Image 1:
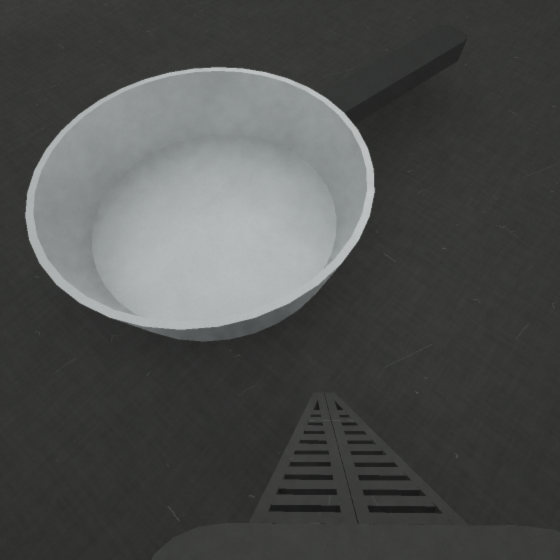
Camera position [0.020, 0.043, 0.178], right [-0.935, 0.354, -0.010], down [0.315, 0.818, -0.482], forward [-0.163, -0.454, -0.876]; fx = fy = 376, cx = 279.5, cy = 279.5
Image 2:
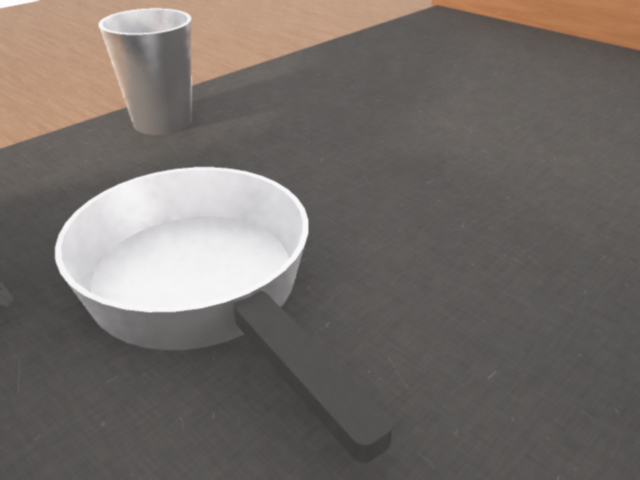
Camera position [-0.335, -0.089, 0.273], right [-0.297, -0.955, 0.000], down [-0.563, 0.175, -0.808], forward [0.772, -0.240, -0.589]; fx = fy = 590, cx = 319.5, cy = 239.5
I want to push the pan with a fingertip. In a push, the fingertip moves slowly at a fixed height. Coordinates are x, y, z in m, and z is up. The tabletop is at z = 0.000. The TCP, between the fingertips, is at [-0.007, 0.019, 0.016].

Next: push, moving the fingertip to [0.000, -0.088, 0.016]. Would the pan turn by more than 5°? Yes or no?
No

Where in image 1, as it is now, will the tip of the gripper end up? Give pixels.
[231, 216]

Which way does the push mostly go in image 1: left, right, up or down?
up

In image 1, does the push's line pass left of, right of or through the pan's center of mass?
Through it
